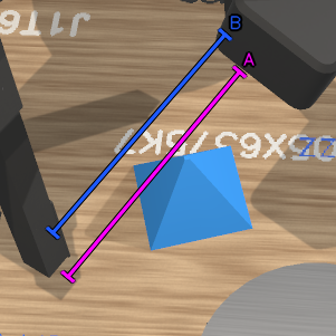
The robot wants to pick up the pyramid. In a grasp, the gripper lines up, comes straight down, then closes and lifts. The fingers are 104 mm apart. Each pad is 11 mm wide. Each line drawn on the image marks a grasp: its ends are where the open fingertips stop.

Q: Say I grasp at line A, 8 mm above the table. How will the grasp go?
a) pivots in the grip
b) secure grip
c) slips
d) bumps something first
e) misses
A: c
